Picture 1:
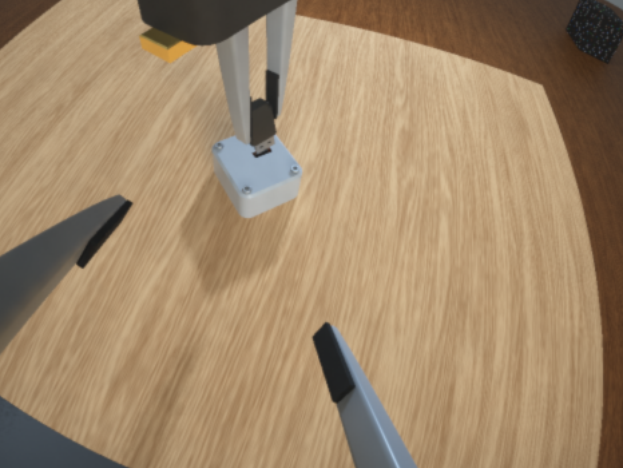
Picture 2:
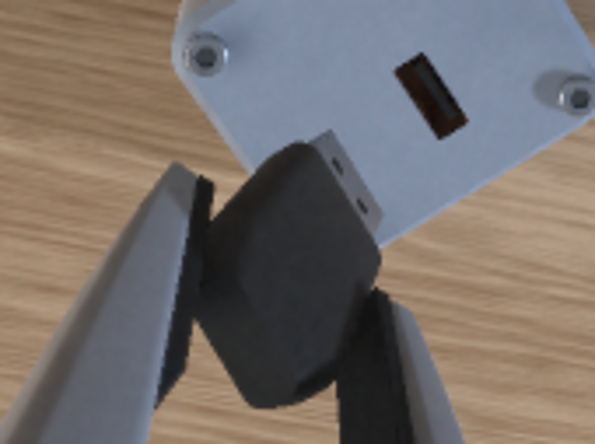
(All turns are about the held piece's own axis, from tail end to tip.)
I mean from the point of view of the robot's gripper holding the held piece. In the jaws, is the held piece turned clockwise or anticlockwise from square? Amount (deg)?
21° clockwise
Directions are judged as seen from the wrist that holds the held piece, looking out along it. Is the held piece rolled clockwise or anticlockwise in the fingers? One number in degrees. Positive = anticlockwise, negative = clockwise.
-21
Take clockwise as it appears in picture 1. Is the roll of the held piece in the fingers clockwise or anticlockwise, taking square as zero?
Clockwise
